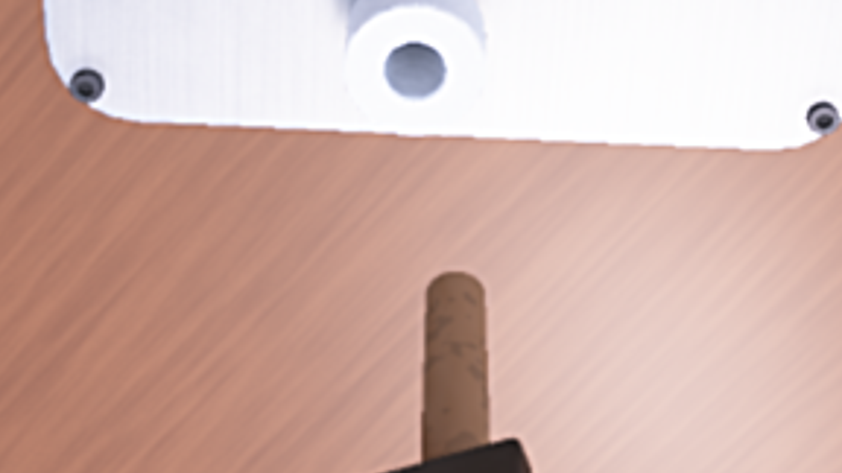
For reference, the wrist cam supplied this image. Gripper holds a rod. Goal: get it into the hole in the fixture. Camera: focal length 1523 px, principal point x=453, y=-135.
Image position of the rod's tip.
x=455, y=296
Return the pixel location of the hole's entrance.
x=414, y=71
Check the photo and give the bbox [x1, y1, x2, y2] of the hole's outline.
[382, 42, 446, 99]
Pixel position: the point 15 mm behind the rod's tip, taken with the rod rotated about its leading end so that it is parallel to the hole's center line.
x=455, y=395
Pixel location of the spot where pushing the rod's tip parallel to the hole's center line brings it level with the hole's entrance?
x=455, y=111
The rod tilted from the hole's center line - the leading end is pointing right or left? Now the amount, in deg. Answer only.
0°
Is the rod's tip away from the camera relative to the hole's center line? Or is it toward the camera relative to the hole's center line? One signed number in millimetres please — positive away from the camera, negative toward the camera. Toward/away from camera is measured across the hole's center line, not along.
5.5
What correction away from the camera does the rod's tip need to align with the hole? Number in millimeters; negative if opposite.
-5.5
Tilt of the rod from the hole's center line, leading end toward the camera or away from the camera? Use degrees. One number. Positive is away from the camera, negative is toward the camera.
0
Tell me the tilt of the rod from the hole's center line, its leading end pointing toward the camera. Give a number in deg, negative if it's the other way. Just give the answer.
0
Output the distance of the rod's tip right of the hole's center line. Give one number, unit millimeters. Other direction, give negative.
5.2
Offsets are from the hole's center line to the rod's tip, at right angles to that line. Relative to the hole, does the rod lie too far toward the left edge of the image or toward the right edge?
It lies too far toward the right edge.
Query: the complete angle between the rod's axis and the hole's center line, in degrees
0°
